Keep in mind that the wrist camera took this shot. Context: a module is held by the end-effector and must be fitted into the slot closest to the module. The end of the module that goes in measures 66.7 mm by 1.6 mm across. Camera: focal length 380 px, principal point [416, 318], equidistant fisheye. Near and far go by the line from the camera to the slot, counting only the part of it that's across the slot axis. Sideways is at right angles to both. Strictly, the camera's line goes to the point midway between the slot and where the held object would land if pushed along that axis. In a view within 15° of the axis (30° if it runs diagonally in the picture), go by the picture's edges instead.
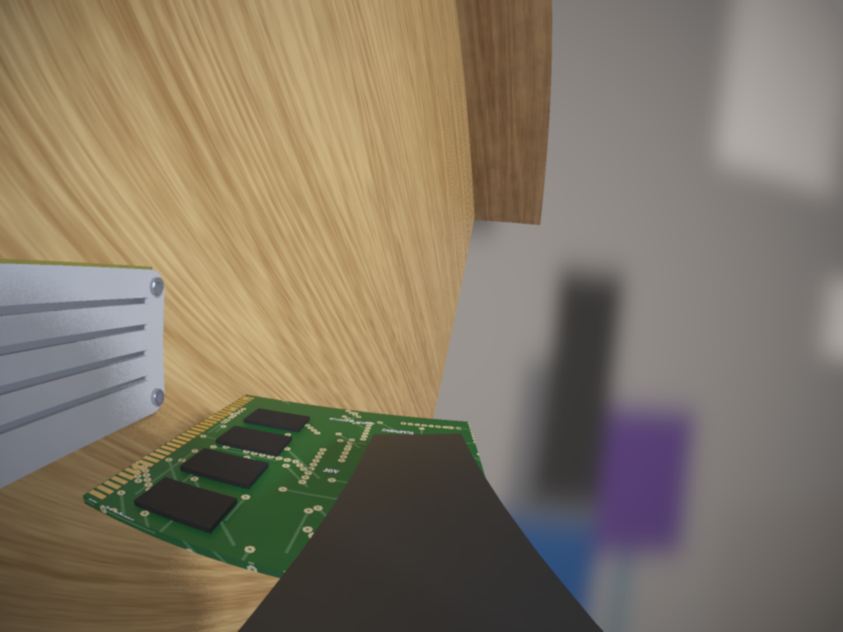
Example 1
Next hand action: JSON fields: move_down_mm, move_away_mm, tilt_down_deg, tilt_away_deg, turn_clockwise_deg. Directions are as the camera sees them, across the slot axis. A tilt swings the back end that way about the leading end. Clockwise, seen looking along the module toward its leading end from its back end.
{"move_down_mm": -0.2, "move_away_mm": 0.1, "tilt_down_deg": 0, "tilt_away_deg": 0, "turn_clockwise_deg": 0}
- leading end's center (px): [184, 434]
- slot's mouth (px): [79, 401]
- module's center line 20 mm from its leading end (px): [260, 452]
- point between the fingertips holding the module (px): [417, 468]
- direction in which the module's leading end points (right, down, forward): [-1.00, -0.09, 0.02]
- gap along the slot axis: 40 mm
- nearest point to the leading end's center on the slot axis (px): [184, 433]
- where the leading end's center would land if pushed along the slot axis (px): [78, 402]
